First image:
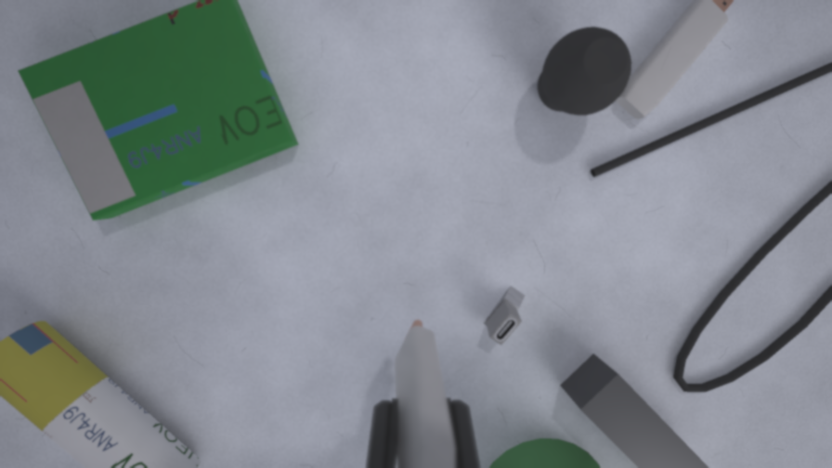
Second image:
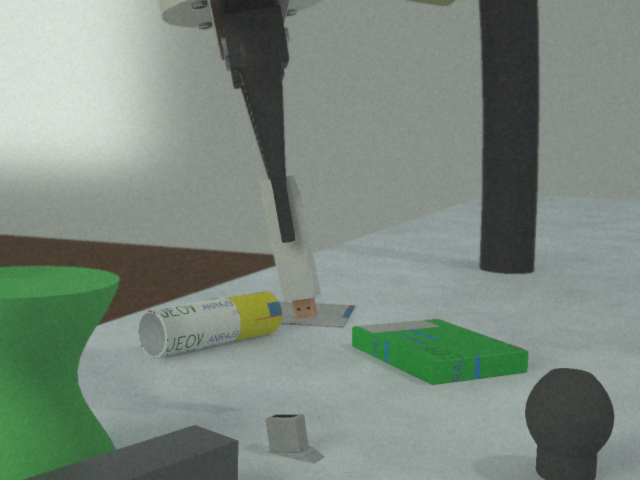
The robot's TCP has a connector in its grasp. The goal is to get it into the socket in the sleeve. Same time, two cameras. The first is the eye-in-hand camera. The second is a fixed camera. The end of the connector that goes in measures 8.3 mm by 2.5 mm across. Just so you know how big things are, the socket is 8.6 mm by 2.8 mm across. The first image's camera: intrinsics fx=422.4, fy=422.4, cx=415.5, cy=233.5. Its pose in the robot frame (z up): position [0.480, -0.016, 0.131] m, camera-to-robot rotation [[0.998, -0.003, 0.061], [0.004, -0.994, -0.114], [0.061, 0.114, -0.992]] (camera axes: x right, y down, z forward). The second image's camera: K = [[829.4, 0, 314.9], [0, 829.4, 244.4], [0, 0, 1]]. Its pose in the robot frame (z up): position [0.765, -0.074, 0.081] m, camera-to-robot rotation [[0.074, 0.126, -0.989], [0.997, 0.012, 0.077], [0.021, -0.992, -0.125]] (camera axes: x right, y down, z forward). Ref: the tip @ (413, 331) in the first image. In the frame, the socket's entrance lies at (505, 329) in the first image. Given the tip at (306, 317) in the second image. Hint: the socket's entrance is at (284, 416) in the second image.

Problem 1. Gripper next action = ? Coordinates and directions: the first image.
Tilt the connector's back end 5 deg left and 5 deg towards the camera, pivoting on its tip. Roll it 10 deg clockwise, as seen from its back end. Shift the connector 27.5 mm right and 16.6 mm away from the camera. Then guide it straight in.

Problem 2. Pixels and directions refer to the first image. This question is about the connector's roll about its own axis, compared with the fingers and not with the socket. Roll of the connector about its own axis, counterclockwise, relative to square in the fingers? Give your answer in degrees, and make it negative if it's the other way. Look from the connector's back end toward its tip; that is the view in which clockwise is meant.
-25
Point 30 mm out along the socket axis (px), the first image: (523, 383)
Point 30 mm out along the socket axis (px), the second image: (270, 319)
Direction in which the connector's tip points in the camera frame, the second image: [0.20, 0.97, 0.14]
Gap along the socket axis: 25.8 mm
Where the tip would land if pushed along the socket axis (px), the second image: (317, 391)
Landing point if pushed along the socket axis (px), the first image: (417, 293)
